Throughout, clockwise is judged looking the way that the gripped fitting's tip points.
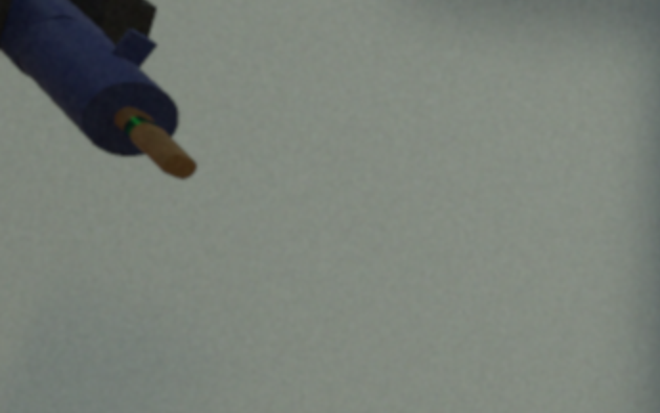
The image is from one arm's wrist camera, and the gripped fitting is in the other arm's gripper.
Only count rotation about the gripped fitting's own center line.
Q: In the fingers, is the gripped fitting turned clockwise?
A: no
